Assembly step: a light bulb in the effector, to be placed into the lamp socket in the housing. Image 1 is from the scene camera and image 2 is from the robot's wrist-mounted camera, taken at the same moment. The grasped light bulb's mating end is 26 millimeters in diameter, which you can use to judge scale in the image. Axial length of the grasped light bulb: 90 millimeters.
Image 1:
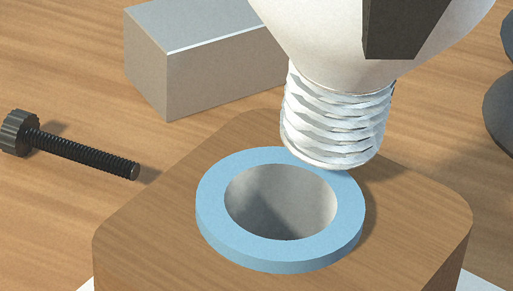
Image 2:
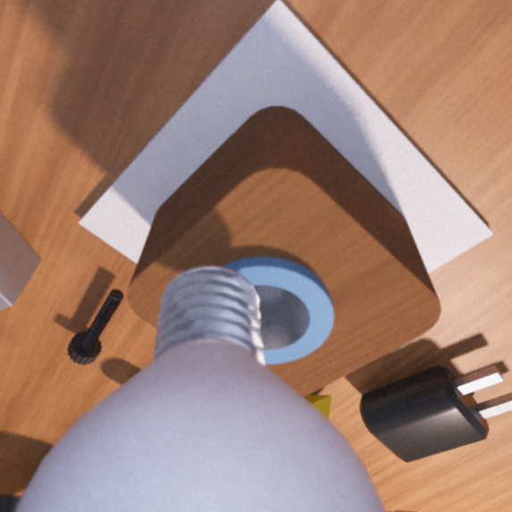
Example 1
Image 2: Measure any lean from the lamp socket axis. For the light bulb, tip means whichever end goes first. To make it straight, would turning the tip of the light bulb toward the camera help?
Yes
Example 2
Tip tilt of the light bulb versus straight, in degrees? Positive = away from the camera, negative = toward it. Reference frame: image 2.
+1.8°
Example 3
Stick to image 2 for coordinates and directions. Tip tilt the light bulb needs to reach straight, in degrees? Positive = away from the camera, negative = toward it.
-1.8°
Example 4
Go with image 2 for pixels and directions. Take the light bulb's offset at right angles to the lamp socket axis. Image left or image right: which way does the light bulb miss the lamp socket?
Image left
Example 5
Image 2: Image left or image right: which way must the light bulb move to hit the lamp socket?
Image right
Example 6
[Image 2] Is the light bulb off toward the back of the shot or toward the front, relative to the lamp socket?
Toward the front
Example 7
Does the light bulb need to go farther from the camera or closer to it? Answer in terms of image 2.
Farther from the camera, by 13 mm.
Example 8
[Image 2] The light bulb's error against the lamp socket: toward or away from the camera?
Toward
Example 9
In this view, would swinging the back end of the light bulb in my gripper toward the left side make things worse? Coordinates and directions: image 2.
No
